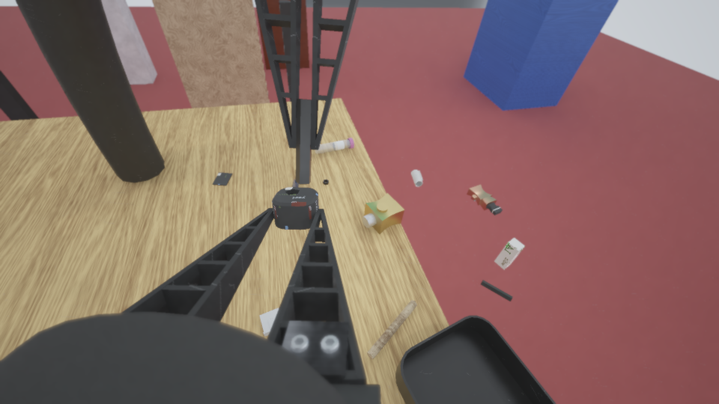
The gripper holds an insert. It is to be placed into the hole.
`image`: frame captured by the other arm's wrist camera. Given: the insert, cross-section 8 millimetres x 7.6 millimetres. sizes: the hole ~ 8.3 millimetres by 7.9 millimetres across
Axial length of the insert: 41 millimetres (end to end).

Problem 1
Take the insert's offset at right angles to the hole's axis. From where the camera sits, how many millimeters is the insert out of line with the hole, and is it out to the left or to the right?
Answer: 6.3 mm, to the right

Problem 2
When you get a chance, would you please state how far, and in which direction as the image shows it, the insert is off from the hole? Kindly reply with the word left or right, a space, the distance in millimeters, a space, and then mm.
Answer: right 6.3 mm

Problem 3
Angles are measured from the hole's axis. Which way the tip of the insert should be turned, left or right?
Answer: It should be turned to the right.

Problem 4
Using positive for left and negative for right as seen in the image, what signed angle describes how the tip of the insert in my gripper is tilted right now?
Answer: 6°

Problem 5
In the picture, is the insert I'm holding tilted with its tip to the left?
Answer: Yes

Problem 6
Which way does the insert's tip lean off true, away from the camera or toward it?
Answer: Toward

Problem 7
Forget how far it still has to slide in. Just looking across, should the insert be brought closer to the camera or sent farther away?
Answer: farther away

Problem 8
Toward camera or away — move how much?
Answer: 13.4 mm away from the camera.
